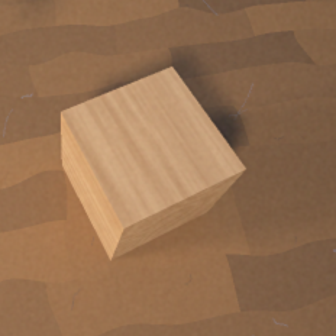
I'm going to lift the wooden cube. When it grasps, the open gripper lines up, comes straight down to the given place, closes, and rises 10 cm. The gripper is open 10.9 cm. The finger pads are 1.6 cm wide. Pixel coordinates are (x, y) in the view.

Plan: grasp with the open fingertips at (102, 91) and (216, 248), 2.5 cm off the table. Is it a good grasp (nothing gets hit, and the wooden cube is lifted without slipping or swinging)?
Yes
